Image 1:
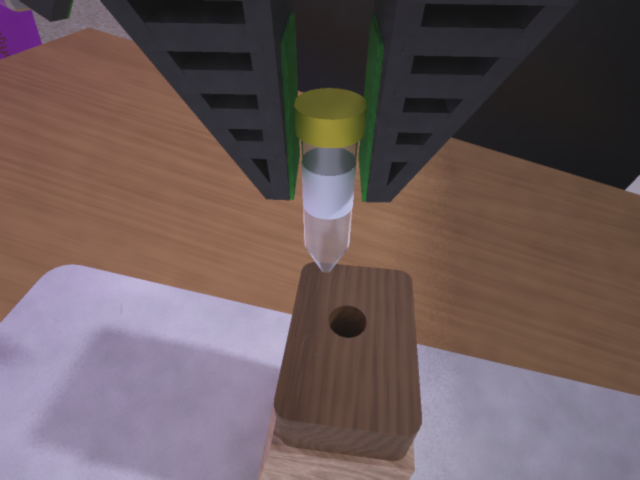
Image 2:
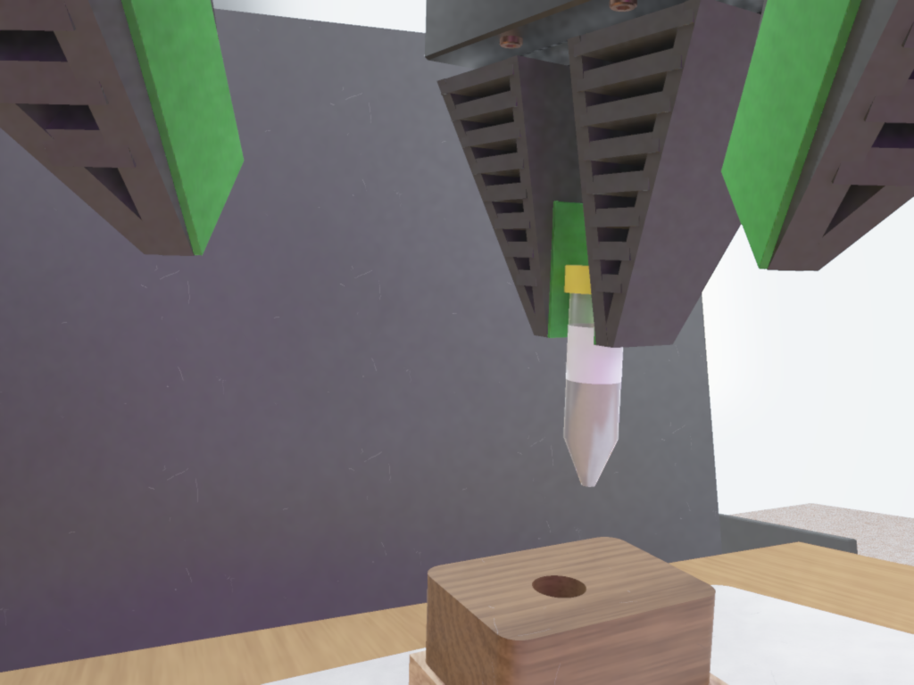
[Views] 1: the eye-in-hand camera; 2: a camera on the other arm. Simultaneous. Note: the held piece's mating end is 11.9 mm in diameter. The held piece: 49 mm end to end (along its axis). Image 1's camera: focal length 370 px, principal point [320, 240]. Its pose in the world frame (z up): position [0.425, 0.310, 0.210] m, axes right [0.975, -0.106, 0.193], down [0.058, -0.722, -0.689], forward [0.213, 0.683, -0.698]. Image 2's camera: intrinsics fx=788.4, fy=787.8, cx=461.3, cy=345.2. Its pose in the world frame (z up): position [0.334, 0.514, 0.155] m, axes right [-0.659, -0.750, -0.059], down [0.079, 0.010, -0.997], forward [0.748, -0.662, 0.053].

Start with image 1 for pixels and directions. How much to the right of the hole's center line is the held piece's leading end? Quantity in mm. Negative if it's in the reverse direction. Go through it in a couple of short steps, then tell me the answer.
Tip at [326, 268], hole at [347, 321]
Gap along the axis ≈ 26.5 mm
Pushed straight in, it lands at [324, 321]
Its miss has a component of 22.9 px to the left
Scale that way ≈ 2.98 px/mm
Offset = 22.9 / 2.98 = 7.7 mm
Answer: -7.7
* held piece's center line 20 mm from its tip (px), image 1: [327, 215]
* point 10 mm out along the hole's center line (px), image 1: [349, 303]
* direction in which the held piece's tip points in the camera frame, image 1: [-0.01, 0.72, 0.69]
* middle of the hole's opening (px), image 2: [559, 586]
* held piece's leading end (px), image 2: [588, 484]
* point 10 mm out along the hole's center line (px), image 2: [561, 545]
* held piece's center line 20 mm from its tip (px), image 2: [592, 396]
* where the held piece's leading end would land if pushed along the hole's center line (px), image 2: [582, 598]
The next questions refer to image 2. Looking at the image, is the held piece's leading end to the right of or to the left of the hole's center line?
right
